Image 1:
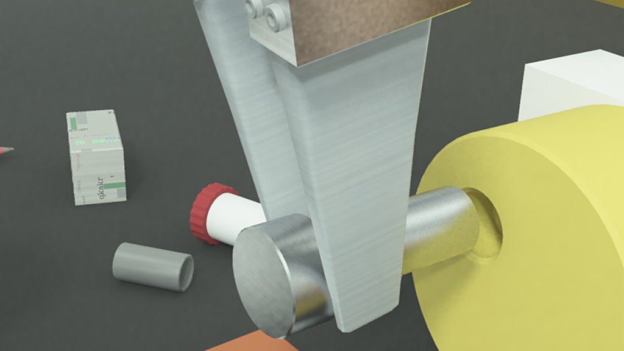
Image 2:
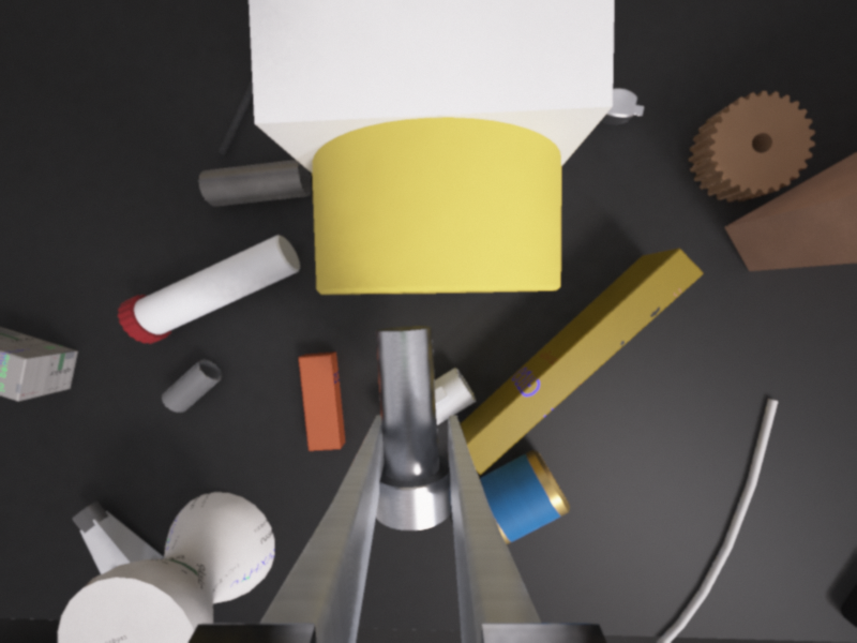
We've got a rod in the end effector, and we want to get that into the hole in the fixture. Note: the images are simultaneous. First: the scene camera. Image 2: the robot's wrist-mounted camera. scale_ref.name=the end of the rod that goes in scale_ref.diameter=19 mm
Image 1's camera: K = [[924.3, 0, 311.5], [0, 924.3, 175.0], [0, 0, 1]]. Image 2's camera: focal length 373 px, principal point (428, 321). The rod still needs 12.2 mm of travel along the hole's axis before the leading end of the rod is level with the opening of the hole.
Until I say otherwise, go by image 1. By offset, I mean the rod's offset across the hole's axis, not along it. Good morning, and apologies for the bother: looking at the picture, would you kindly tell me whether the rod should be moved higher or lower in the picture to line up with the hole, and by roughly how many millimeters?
Lower, by 3.6 mm
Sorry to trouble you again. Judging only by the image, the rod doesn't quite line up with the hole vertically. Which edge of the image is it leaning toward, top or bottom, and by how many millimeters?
Top, 3.6 mm
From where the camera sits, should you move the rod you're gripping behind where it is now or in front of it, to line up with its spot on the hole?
Behind
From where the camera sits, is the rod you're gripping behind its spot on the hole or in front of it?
In front
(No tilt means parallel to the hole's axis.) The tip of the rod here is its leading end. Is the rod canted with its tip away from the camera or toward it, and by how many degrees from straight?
Tip away from the camera, 2°
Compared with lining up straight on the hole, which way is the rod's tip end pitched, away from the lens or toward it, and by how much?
Away from the lens, 2°
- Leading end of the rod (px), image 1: (454, 218)
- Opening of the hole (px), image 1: (474, 226)
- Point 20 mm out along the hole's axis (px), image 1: (420, 242)
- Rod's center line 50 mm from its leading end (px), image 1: (304, 269)
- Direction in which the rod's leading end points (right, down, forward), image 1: [0.82, -0.22, 0.53]
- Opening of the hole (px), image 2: (393, 292)
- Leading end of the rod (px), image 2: (403, 328)
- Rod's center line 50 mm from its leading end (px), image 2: (412, 471)
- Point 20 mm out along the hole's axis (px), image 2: (394, 348)
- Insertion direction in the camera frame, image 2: [-0.02, -1.00, -0.07]
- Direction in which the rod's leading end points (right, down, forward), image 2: [-0.05, -1.00, -0.07]
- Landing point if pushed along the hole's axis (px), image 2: (402, 292)
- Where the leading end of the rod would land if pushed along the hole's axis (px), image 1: (488, 208)
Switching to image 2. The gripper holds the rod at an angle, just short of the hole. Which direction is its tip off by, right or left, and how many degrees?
Left, 2 degrees
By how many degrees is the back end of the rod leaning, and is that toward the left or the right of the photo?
2°, toward the right.
